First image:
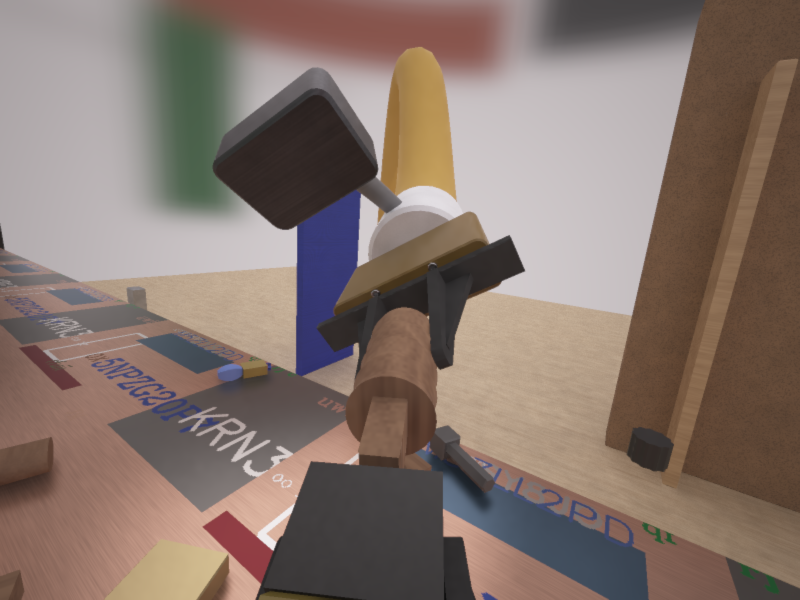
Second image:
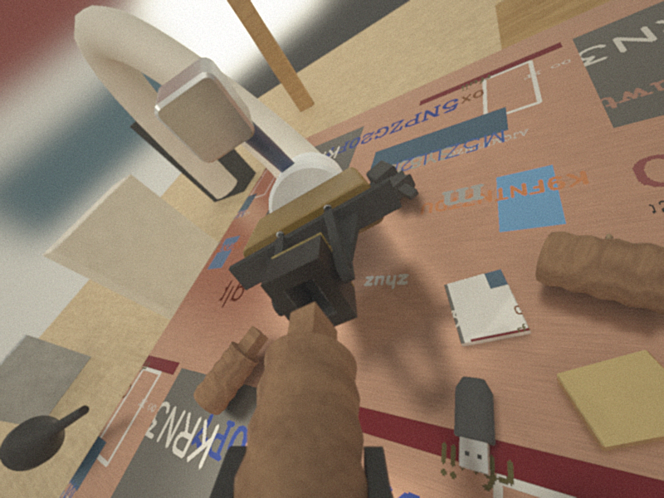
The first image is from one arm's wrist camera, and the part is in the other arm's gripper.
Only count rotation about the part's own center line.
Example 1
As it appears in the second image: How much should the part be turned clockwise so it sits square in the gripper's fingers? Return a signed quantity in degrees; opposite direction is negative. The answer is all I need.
+28.8
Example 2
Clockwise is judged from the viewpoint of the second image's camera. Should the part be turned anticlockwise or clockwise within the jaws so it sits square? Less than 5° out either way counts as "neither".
Clockwise
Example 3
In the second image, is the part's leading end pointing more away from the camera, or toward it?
Away
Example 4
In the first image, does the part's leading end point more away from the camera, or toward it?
Toward
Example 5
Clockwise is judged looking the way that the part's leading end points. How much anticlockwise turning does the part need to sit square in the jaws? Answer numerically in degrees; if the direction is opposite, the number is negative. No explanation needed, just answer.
-28.8
